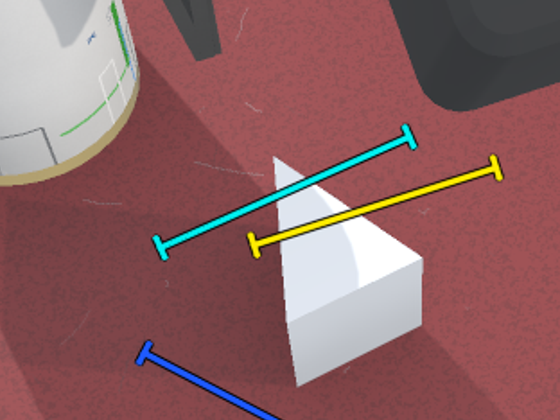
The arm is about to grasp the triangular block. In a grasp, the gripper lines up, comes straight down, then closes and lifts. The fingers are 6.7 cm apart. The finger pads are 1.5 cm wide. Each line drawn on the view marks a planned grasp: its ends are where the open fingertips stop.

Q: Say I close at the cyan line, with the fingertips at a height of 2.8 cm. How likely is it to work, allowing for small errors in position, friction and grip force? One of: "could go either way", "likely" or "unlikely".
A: likely
